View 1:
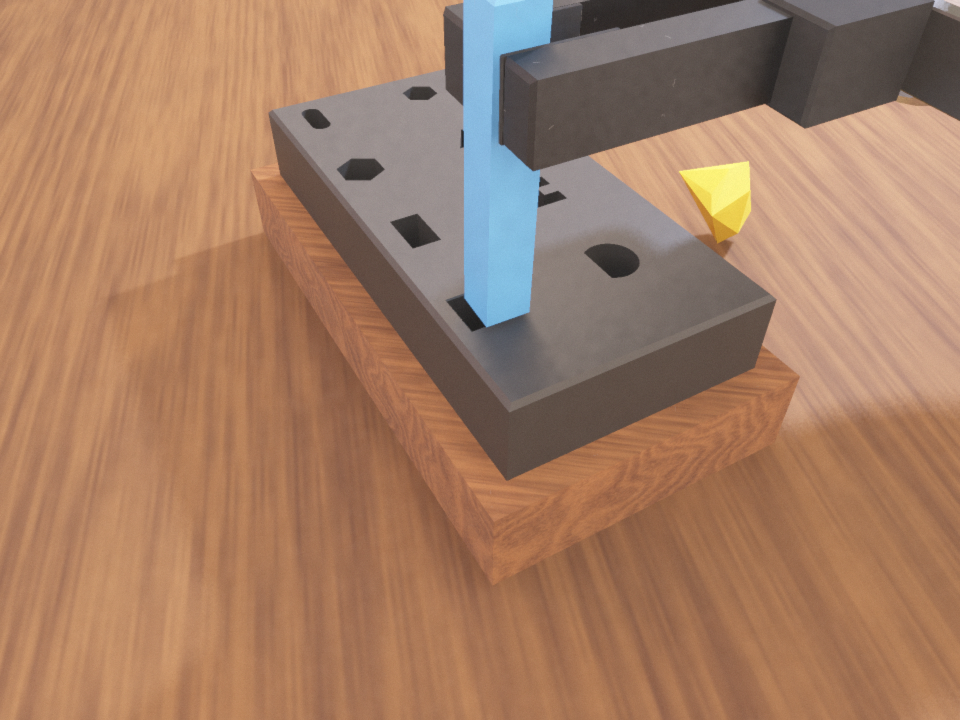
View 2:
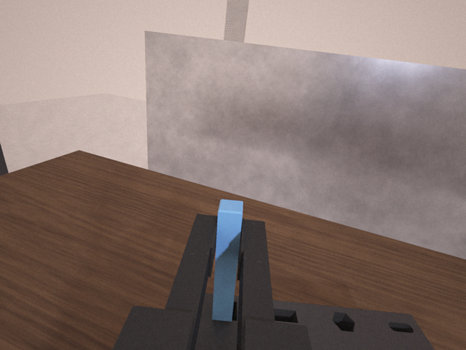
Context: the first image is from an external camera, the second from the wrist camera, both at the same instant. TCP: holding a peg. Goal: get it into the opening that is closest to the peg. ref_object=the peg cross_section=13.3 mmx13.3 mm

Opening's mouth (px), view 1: (482, 306)
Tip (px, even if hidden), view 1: (496, 307)
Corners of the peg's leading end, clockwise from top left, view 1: (468, 301), (504, 288), (524, 313), (487, 326)
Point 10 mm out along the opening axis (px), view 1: (482, 278)
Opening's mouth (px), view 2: (226, 309)
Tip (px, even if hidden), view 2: (222, 312)
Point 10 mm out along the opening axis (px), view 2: (228, 299)
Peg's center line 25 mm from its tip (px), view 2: (224, 286)
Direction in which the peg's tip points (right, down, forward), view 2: [-0.07, 0.91, 0.41]
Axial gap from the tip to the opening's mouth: 0.5 mm
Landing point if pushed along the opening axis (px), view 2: (222, 313)
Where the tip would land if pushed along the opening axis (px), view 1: (496, 308)
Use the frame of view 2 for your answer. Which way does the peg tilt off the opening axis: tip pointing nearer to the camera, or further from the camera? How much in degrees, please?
1° nearer
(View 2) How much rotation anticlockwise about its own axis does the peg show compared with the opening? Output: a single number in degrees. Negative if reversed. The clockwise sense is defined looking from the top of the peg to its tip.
-2
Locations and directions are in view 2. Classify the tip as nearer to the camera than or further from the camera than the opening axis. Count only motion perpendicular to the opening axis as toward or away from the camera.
Nearer
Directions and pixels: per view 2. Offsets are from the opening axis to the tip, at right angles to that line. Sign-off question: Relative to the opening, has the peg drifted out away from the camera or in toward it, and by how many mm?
In toward the camera, 3.2 mm
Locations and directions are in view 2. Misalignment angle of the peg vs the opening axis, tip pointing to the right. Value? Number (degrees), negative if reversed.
3
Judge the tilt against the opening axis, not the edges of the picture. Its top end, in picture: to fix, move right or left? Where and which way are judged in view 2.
right
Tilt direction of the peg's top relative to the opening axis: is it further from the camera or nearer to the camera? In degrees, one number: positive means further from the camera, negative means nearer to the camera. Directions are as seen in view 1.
-3
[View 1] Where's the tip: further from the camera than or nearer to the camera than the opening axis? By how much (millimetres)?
0.7 mm nearer
